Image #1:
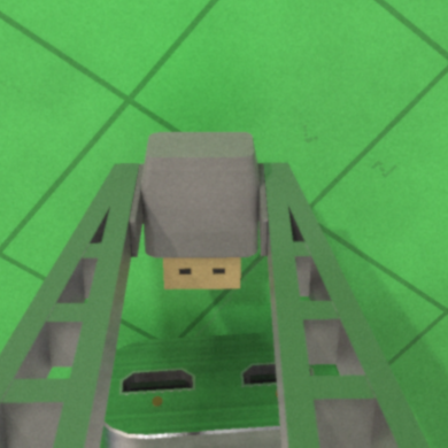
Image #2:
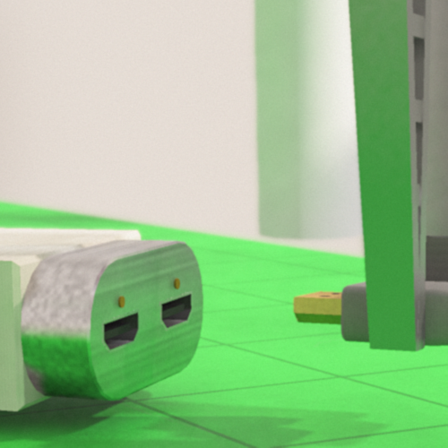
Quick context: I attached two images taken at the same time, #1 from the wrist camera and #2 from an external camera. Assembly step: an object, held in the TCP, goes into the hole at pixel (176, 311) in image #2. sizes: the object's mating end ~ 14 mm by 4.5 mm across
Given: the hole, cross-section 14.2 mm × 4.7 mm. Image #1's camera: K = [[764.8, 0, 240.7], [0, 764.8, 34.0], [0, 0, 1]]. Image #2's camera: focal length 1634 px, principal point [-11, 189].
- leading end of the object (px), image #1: [202, 281]
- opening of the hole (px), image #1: [157, 380]
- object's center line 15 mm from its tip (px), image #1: [201, 215]
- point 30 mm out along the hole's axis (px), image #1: [151, 263]
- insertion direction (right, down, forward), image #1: [-0.01, 0.92, 0.40]
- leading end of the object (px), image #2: [306, 307]
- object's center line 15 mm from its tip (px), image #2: [393, 311]
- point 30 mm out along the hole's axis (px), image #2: [335, 318]
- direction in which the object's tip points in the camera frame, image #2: [-0.87, -0.01, 0.49]
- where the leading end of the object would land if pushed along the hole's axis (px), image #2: [156, 301]
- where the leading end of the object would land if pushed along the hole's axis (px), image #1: [204, 390]
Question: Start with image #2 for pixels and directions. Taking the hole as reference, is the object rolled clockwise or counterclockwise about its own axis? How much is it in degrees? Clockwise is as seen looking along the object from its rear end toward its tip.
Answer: 4° clockwise
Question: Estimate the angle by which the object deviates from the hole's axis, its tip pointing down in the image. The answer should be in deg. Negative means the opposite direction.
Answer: 0
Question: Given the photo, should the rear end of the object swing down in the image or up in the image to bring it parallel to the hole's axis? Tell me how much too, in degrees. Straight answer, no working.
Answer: 0°
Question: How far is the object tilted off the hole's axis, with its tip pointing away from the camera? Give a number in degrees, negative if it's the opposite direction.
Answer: 0
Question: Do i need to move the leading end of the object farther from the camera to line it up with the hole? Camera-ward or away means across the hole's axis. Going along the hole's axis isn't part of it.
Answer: yes
